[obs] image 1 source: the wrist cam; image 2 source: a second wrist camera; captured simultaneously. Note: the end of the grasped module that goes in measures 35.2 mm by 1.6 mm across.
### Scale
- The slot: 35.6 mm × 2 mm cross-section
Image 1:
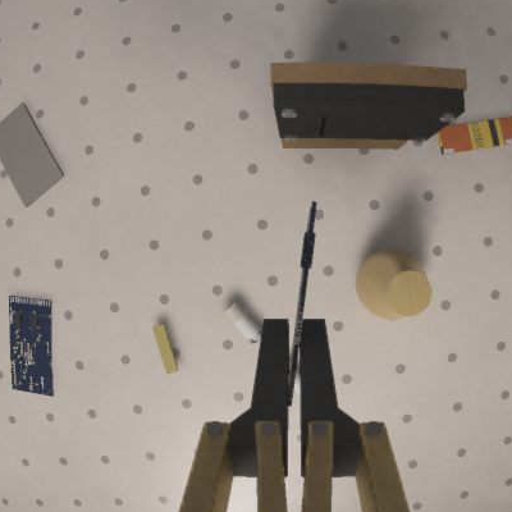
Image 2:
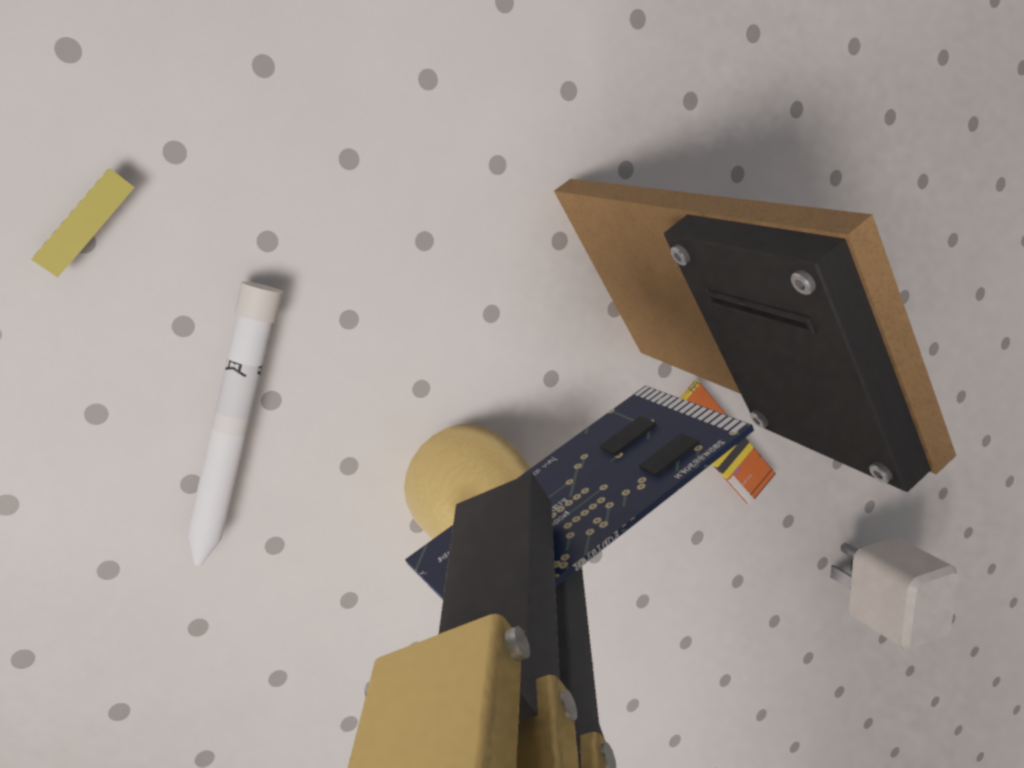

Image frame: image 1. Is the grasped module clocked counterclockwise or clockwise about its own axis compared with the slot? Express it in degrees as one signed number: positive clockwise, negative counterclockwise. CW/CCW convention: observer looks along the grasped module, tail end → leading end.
1

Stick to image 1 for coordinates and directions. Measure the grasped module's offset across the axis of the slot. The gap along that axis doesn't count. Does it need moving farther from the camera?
Yes.

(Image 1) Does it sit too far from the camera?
No.

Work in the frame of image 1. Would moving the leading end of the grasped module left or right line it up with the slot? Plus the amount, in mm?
Right, 4 mm

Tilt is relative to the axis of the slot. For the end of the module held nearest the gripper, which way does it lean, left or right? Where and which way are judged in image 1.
left

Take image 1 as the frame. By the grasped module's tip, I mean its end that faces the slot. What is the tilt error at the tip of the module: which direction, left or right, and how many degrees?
Right, 7°

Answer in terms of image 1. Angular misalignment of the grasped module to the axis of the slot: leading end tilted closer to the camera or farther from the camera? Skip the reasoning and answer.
Farther

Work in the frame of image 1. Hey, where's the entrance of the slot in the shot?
(322, 127)

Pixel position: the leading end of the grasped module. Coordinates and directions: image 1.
(312, 208)

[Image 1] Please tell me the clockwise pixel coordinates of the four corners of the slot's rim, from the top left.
(322, 117), (327, 117), (323, 136), (318, 136)

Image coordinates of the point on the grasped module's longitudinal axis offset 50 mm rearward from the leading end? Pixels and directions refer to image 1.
(295, 344)

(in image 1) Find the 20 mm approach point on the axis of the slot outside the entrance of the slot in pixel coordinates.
(323, 175)

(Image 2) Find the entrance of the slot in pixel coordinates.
(755, 311)

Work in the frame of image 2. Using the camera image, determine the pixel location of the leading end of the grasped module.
(696, 405)

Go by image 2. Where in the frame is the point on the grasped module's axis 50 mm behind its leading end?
(517, 540)

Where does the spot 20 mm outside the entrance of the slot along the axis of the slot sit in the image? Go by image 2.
(697, 360)

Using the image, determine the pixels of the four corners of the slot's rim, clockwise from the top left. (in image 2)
(709, 296), (805, 322), (807, 329), (712, 302)

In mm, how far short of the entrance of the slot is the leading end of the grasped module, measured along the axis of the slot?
35 mm

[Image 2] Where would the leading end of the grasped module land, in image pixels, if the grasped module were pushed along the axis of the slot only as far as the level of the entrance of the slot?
(807, 311)

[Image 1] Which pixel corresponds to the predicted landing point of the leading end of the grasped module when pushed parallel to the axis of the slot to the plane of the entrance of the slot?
(312, 115)
